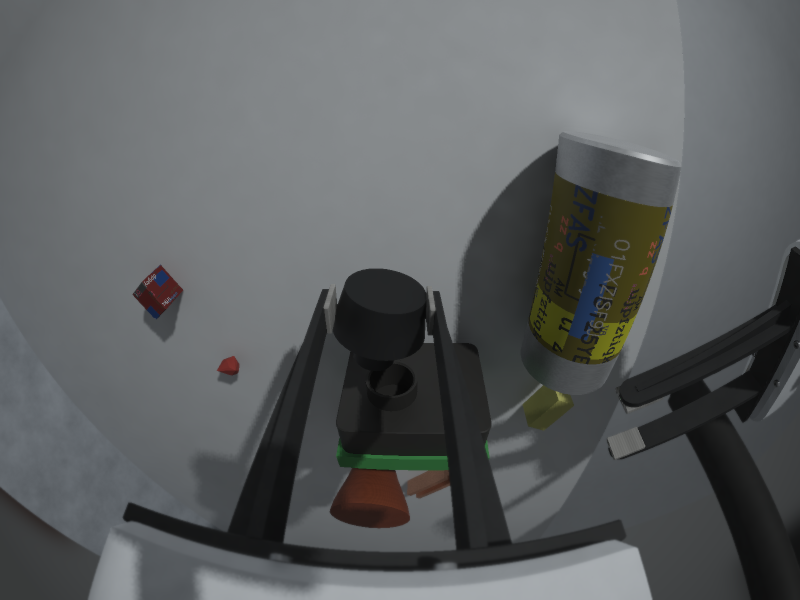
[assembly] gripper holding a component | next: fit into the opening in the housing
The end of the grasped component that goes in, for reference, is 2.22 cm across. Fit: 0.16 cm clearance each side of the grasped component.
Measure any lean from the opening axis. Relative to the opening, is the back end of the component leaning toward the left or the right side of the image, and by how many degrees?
Toward the right side, 11 degrees
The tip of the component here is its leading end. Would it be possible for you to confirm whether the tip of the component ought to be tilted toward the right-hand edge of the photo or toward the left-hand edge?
It ought to be tilted toward the right-hand edge.
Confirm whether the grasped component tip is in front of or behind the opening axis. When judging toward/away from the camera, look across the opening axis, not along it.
In front
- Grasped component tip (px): [373, 356]
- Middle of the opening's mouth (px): [391, 377]
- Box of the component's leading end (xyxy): [354, 343, 392, 371]
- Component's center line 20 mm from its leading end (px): [378, 328]
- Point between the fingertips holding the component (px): [381, 297]
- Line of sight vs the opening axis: 43 degrees
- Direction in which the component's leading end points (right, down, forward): [-0.17, 0.81, 0.56]
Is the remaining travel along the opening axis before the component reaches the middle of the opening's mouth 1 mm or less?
No
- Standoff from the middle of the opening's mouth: 19 mm
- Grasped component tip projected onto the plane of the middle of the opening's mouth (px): [375, 380]
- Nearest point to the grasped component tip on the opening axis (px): [390, 353]
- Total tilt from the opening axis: 11 degrees
